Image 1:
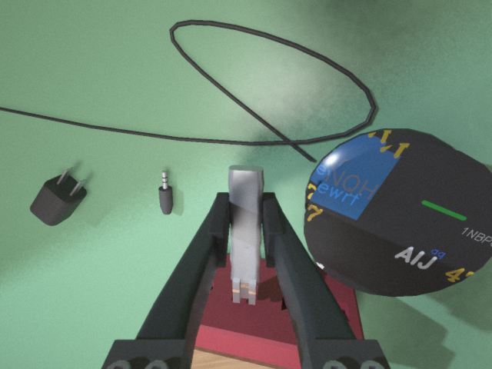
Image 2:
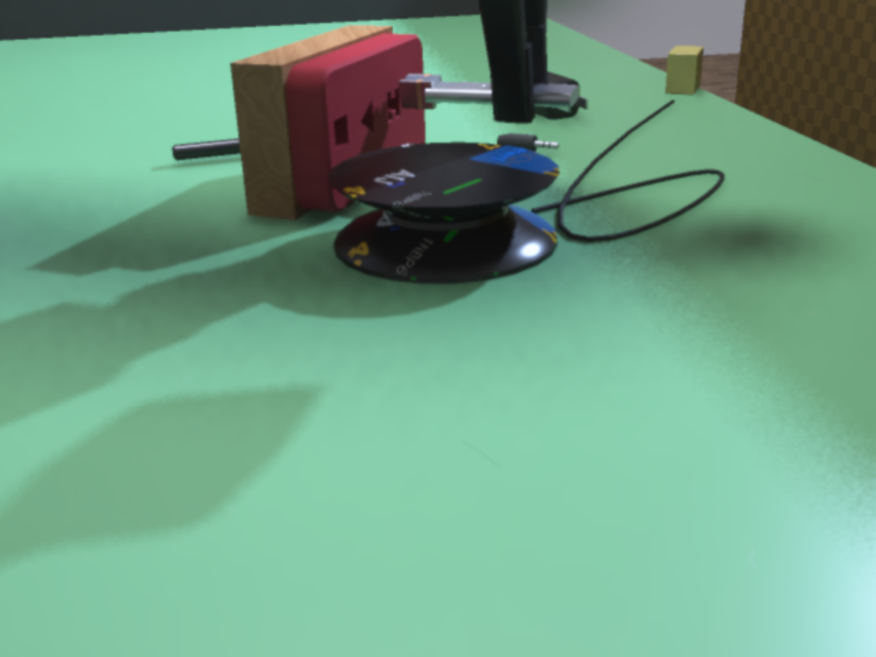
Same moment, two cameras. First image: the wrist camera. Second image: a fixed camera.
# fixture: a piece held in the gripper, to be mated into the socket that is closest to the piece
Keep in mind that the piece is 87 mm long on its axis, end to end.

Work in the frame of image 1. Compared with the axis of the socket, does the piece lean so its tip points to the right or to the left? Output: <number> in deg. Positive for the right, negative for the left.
0
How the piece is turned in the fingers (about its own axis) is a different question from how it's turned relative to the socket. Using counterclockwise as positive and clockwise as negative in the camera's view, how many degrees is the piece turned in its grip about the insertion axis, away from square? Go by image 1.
-7°
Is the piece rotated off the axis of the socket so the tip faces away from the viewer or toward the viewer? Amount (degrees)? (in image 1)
1° away
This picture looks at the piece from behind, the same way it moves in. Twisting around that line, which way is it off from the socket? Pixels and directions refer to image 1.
Counterclockwise.
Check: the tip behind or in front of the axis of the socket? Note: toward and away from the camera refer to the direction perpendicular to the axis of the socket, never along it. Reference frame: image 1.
In front
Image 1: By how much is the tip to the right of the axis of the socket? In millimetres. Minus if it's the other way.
0
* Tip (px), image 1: (245, 294)
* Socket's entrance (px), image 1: (245, 292)
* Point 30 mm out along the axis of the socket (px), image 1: (245, 258)
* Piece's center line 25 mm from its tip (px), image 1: (245, 265)
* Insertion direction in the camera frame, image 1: [0.00, 0.90, 0.43]
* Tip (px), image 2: (404, 90)
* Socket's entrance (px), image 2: (393, 104)
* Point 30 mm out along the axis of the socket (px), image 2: (449, 107)
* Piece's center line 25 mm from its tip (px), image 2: (451, 92)
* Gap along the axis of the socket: 7 mm
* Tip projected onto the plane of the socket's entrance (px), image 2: (391, 90)
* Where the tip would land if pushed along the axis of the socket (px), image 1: (245, 303)
